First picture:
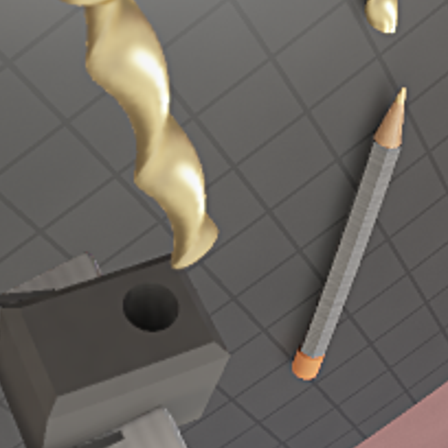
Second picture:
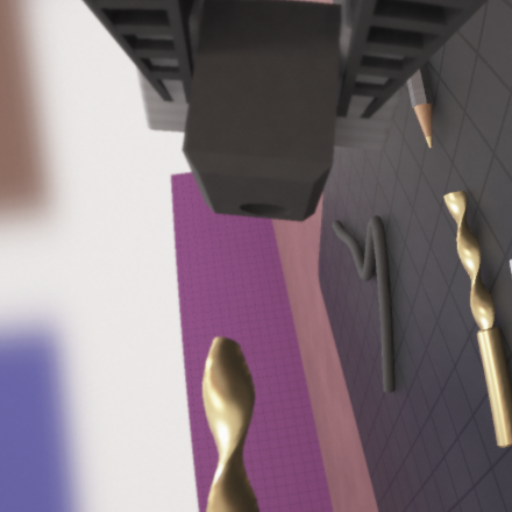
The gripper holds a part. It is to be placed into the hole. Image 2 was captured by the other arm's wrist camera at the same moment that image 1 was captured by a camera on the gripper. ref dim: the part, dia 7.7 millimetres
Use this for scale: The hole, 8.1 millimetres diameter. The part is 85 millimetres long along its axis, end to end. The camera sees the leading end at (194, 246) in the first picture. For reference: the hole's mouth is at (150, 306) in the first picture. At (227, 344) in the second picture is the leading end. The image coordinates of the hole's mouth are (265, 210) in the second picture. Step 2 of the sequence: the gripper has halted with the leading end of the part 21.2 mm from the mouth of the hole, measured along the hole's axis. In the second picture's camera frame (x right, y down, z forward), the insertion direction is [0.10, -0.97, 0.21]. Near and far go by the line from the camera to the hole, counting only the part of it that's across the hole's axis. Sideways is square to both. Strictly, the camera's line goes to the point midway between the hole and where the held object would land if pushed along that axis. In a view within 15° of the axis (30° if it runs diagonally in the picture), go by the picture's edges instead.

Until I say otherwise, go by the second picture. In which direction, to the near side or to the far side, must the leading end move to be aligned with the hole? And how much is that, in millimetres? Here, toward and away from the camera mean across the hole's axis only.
Near side, 1.2 mm
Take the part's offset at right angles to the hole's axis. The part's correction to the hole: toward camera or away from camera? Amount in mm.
Toward camera, 1.2 mm.
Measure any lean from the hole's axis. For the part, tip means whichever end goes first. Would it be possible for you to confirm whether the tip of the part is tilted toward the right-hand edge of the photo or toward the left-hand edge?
It is tilted toward the left-hand edge.
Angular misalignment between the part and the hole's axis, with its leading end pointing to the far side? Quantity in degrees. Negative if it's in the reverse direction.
+20
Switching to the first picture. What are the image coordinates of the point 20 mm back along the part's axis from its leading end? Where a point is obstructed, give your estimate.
(159, 152)
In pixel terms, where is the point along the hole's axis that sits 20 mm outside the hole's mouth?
(173, 231)
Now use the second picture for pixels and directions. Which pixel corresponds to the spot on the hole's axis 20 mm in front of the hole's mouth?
(252, 339)
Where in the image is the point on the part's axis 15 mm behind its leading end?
(230, 441)
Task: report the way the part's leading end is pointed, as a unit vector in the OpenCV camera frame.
[-0.05, -0.85, 0.52]
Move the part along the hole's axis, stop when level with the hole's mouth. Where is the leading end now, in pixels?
(242, 209)
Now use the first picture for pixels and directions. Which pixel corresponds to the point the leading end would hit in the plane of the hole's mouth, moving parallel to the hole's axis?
(168, 325)
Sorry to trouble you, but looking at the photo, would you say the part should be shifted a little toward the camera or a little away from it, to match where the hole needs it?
away
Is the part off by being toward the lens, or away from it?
Toward the lens, 2.1 mm.
